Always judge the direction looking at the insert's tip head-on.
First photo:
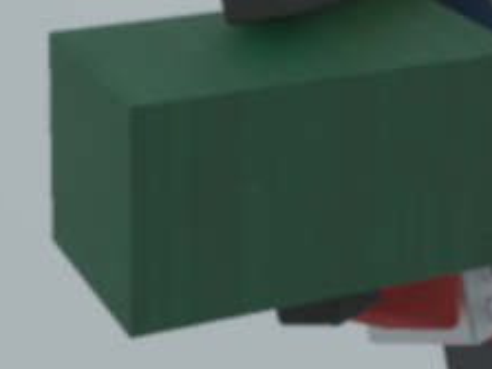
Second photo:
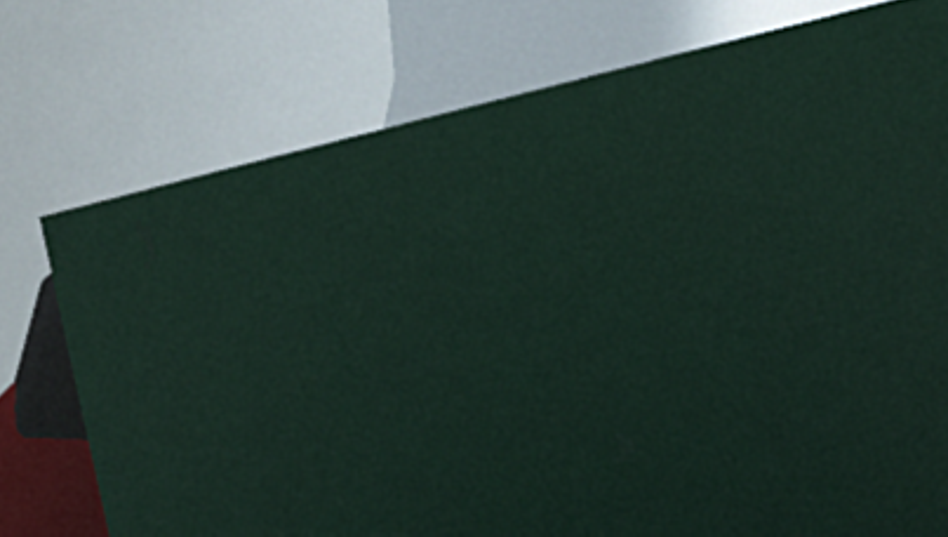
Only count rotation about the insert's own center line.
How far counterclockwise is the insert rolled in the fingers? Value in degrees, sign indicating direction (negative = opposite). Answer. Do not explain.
-17
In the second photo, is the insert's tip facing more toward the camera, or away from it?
Away
